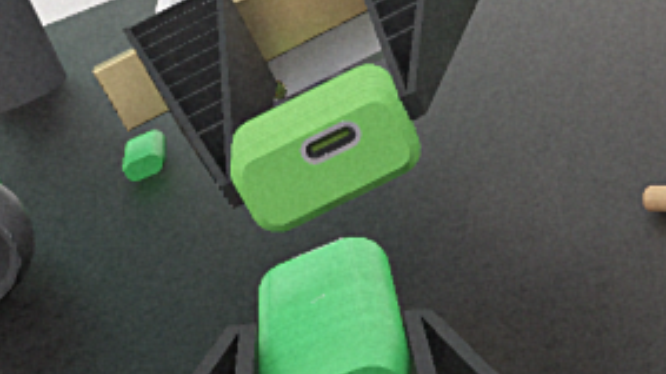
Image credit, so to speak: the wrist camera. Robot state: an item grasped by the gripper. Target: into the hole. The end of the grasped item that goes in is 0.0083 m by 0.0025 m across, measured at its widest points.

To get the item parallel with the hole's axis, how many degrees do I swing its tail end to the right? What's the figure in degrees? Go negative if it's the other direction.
0
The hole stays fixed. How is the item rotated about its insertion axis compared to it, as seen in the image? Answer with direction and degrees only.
clockwise 4 degrees
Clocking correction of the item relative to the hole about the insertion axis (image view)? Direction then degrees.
CCW 4 deg
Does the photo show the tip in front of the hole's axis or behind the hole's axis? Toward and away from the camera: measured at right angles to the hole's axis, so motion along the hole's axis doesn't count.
in front
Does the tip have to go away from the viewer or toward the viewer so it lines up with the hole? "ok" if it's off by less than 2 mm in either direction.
away
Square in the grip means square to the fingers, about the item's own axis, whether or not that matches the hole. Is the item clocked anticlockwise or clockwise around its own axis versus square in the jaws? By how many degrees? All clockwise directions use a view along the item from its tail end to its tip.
anticlockwise, 18 degrees
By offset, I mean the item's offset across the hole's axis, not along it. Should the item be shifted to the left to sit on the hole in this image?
No
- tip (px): [321, 256]
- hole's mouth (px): [330, 142]
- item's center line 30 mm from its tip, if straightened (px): [331, 372]
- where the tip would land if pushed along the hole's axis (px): [306, 98]
